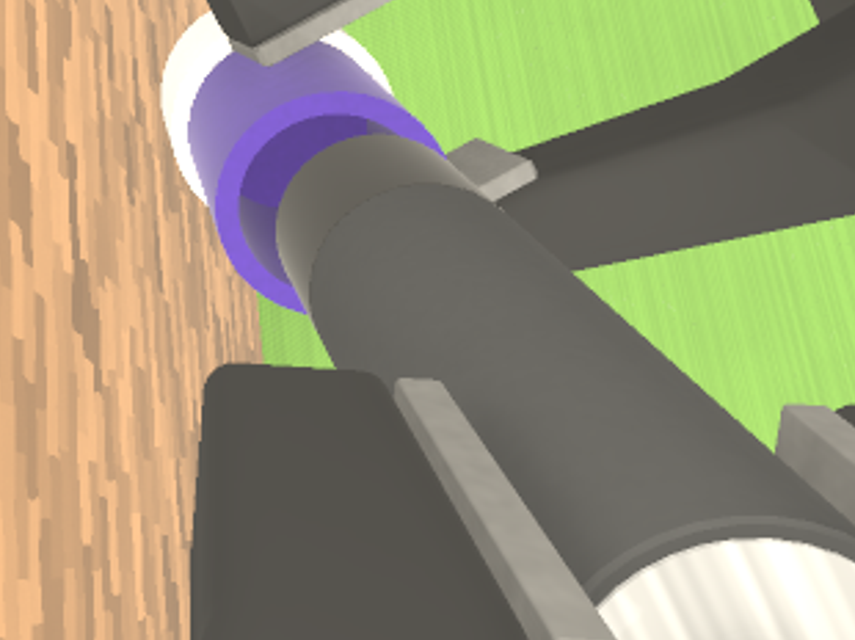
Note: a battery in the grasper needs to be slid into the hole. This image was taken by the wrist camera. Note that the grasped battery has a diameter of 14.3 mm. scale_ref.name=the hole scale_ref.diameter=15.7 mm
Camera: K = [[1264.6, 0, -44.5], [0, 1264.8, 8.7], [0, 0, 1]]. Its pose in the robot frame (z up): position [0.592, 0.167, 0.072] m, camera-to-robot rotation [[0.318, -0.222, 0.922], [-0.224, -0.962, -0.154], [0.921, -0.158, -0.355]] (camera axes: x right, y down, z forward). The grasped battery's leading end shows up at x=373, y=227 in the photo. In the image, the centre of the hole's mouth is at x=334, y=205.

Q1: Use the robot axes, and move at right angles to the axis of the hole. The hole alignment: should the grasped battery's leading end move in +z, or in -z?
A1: -z
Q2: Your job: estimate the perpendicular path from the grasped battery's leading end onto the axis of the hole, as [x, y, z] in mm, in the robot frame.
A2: [-0.2, -2.4, -0.7]
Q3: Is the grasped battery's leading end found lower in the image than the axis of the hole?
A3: No
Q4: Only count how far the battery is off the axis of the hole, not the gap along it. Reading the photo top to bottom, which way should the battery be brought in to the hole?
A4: Toward the bottom
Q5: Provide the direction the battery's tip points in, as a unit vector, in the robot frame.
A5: [0.97, -0.01, -0.26]
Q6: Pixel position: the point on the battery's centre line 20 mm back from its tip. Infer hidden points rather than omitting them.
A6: x=462, y=343
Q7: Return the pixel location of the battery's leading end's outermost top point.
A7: x=378, y=132
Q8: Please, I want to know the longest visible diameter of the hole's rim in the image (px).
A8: 194
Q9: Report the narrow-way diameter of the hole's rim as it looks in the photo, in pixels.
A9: 179
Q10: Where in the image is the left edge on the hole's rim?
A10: x=238, y=203
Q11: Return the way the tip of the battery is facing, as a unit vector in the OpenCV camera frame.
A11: [0.07, -0.16, 0.98]
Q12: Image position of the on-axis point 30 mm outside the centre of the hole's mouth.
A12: x=441, y=371
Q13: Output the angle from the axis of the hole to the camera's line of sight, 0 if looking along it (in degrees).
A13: 22
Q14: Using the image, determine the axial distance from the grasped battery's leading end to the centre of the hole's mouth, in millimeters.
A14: 12
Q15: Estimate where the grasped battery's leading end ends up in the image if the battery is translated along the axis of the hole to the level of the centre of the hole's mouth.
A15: x=338, y=176
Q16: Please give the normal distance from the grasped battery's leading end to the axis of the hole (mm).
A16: 3
